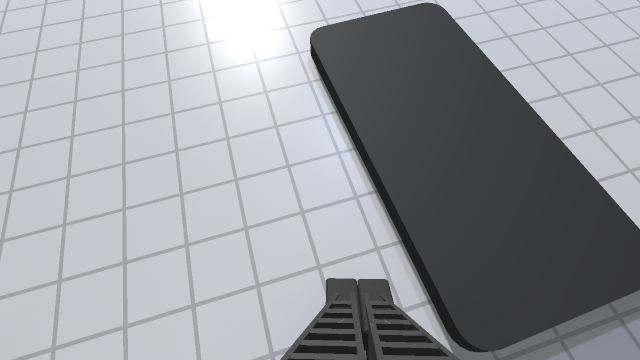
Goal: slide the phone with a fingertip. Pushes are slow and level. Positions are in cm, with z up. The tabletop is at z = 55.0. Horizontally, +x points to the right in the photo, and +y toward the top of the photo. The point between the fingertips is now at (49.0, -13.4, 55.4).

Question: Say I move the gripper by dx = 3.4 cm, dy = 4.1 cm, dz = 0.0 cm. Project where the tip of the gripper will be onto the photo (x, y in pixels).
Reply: (436, 178)

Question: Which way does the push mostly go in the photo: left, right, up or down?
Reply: up

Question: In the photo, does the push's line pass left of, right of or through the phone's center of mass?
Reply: Right of it

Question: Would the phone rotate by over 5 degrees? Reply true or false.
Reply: true
